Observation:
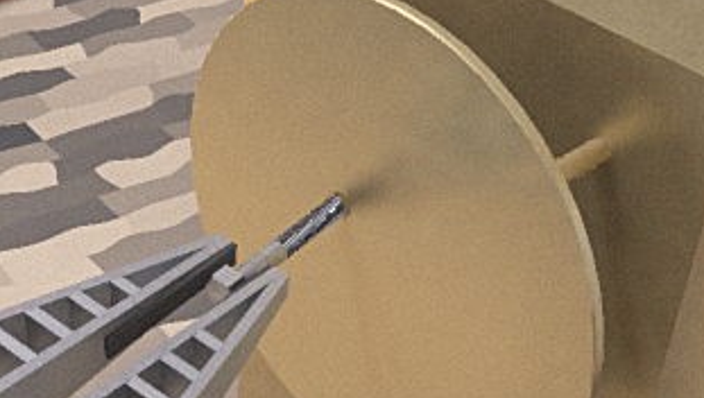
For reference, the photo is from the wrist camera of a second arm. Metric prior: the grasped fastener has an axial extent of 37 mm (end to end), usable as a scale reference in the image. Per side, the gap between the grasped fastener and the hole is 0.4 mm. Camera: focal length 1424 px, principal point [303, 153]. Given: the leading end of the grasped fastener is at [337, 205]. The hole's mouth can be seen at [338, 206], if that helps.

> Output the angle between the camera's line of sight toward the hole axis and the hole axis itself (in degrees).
53
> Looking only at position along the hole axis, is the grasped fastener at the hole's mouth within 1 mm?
Yes
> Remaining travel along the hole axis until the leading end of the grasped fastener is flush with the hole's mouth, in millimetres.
0.5 mm
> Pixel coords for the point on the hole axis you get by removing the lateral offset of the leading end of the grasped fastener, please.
[337, 207]
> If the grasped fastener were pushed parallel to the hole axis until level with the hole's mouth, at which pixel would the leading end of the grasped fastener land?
[339, 204]
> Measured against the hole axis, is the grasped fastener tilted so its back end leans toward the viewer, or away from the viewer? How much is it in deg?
1° toward
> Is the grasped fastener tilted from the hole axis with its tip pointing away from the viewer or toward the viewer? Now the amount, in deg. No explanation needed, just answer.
1° away
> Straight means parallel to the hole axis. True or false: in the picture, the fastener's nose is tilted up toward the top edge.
True
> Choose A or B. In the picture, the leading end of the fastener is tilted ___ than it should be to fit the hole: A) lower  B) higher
B
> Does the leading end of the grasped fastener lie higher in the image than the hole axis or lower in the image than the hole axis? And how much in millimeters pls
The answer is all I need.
0.3 mm higher
